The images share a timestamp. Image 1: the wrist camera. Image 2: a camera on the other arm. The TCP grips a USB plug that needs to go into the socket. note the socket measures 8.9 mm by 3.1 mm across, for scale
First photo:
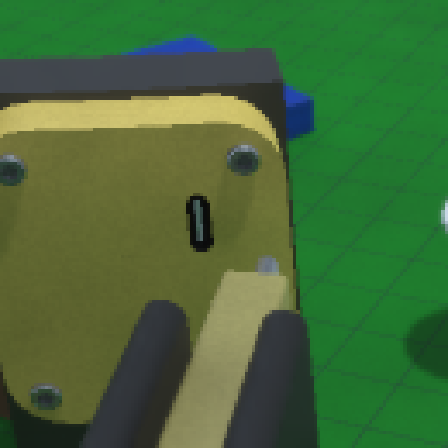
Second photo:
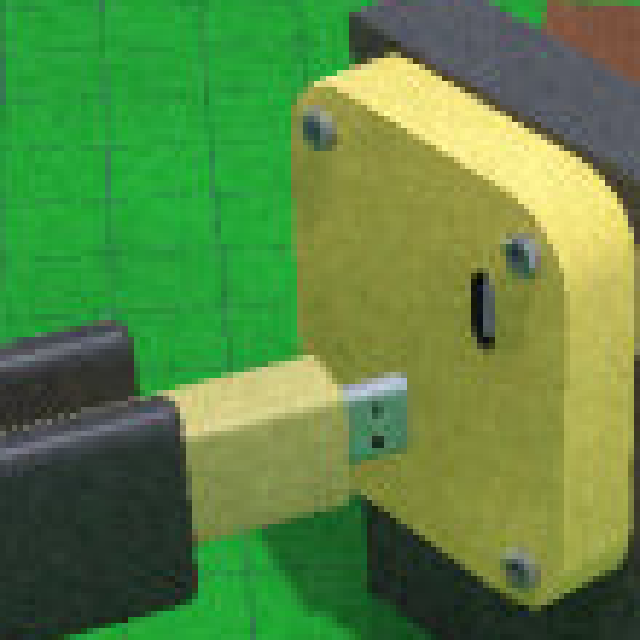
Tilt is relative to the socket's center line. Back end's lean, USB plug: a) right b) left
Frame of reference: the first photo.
b
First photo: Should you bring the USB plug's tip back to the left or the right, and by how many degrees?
The left, 17°
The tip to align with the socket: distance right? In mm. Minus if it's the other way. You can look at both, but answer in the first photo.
-7.3
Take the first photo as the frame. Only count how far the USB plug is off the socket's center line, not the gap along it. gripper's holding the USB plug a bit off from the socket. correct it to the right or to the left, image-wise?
to the left
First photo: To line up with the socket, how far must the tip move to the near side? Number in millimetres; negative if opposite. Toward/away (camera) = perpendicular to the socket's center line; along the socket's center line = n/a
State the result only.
1.4
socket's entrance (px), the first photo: [199, 223]
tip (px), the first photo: [269, 282]
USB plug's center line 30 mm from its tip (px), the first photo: [223, 426]
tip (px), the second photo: [406, 410]
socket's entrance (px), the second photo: [483, 311]
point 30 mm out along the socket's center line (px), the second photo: [228, 427]
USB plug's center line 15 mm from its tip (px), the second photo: [250, 450]
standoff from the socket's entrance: 15.5 mm
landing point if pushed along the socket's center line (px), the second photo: [533, 350]
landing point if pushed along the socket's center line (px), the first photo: [255, 224]
